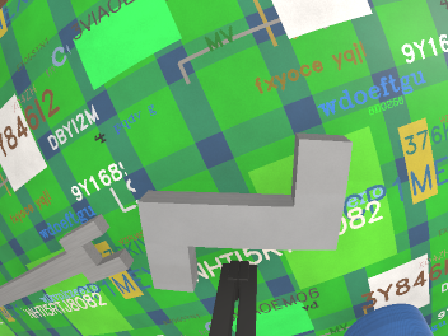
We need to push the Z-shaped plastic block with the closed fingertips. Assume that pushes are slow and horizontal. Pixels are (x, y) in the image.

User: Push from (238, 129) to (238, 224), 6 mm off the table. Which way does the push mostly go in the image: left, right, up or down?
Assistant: down

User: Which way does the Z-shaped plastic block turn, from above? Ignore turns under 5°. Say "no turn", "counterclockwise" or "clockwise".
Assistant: no turn
